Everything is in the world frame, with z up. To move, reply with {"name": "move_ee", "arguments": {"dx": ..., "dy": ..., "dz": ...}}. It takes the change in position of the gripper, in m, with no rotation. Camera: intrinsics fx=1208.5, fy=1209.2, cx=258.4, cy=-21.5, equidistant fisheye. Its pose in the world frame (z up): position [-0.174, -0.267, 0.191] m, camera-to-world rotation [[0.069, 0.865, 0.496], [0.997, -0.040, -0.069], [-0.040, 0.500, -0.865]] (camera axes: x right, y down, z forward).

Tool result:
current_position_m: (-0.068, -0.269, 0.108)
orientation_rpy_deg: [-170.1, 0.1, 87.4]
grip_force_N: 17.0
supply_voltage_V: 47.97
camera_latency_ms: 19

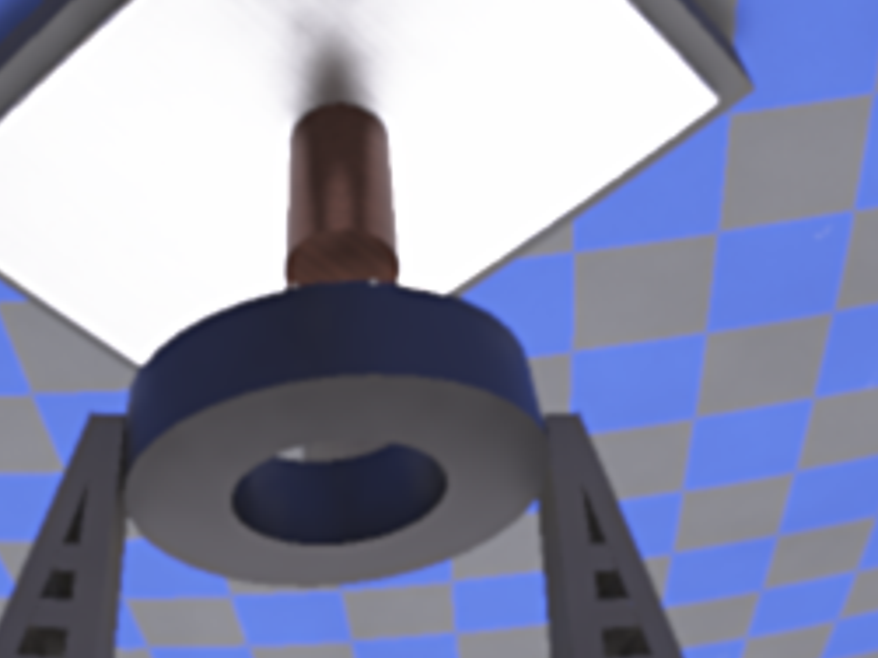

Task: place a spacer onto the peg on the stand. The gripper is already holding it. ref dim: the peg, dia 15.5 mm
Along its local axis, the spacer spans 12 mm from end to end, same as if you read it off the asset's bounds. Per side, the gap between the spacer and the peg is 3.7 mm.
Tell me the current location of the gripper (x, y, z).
(-0.068, -0.269, 0.108)
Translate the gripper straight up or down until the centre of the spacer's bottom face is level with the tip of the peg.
{"name": "move_ee", "arguments": {"dx": 0.000, "dy": 0.000, "dz": -0.026}}
